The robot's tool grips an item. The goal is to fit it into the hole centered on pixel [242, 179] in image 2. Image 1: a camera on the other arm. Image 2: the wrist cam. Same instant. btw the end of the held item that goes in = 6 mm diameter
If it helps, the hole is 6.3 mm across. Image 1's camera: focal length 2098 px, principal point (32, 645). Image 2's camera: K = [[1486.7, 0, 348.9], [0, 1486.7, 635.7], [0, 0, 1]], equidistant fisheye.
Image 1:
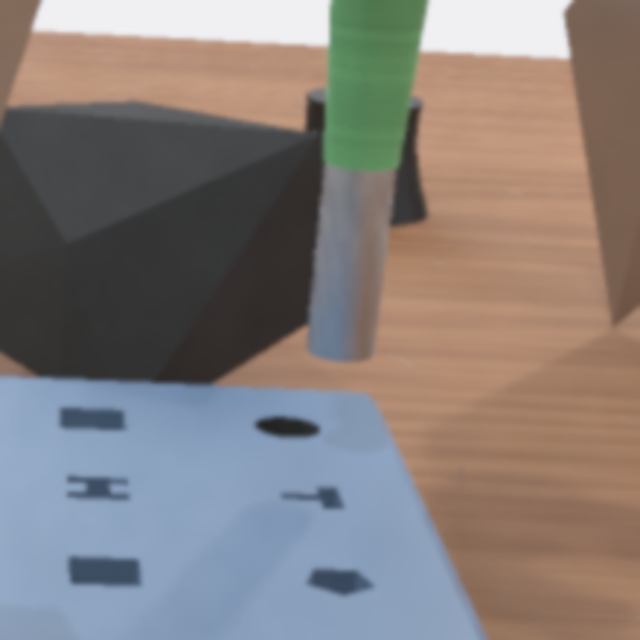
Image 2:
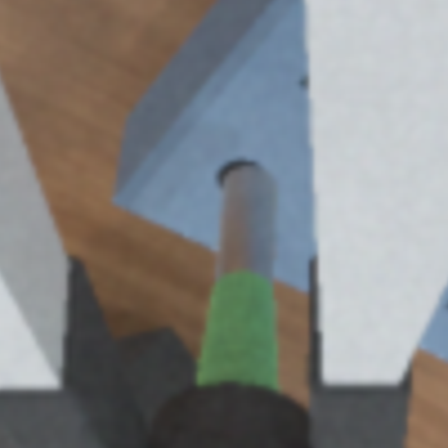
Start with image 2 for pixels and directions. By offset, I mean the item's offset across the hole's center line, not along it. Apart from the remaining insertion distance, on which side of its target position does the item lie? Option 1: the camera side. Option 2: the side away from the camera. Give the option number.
1
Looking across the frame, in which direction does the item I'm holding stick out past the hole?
To the right.
